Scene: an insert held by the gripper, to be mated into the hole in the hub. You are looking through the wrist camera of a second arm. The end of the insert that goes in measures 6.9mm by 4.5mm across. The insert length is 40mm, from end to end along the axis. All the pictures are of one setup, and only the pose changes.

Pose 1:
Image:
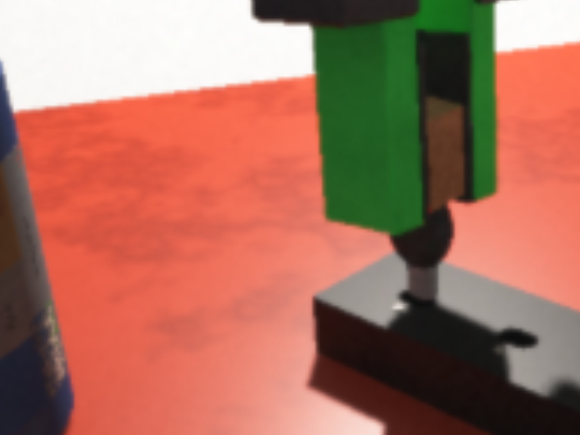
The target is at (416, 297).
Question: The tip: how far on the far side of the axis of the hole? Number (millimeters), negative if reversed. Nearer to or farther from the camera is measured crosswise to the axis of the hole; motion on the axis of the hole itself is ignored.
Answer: +1
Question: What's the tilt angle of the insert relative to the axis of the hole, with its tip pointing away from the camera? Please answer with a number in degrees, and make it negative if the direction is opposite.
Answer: +3

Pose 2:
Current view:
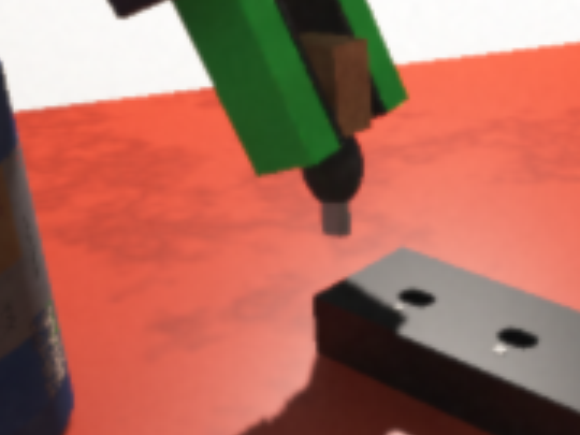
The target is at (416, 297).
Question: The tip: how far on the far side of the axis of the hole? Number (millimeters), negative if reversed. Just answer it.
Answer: +14
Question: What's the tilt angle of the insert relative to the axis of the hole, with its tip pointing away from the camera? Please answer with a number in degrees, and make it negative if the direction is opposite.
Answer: -4

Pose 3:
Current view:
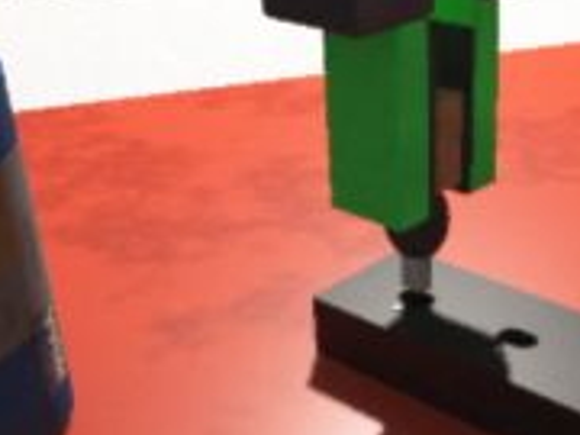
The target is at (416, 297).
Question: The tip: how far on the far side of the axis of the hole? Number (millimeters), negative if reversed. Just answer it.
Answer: 0
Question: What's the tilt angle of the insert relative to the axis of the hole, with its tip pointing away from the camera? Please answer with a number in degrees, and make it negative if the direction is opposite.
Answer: 0

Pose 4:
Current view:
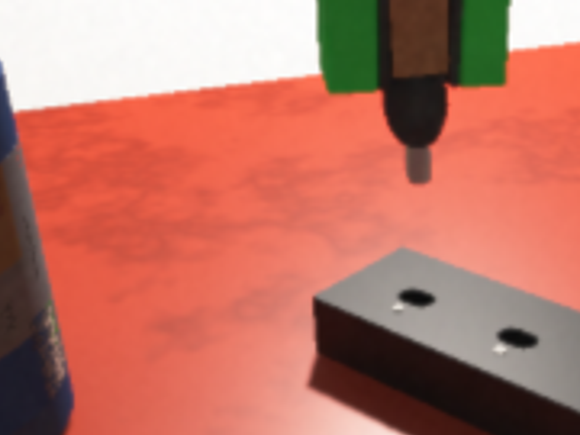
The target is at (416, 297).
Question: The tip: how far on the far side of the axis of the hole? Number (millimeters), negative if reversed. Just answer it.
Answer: -4
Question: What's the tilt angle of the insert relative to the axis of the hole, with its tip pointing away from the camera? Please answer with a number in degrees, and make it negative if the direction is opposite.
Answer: +4

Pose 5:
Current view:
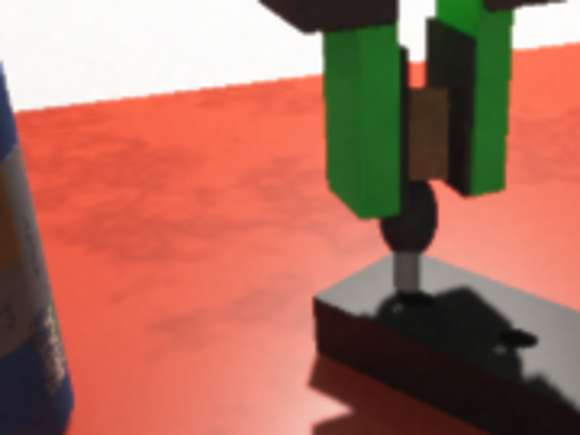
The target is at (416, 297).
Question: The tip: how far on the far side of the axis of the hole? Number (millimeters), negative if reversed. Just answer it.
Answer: +2
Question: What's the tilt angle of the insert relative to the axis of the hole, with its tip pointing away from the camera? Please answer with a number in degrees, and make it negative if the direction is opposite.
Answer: -18

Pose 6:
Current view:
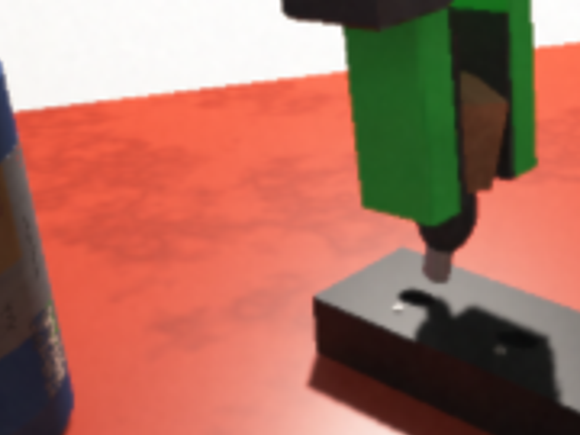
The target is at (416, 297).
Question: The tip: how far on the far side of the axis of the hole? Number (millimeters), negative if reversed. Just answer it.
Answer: +2
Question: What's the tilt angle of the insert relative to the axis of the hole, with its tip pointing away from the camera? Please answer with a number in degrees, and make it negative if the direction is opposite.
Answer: +3

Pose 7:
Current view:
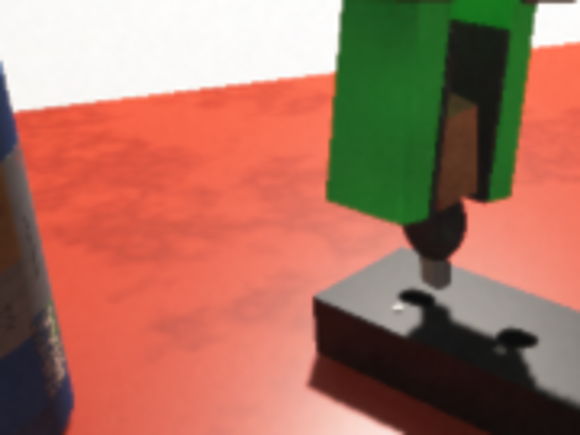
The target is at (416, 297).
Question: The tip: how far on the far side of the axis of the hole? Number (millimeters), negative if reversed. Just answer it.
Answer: 0
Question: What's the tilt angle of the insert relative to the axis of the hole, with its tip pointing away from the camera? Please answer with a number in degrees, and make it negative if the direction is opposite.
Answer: +9

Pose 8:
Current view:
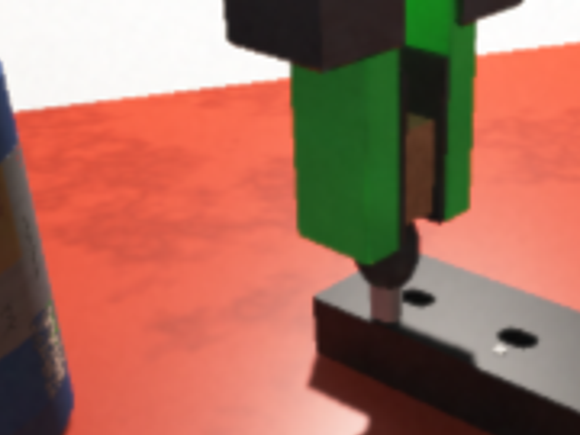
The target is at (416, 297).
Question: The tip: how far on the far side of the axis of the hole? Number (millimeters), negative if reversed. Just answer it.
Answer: -7
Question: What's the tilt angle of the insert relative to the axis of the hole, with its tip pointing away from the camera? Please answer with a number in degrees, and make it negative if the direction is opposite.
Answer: -1
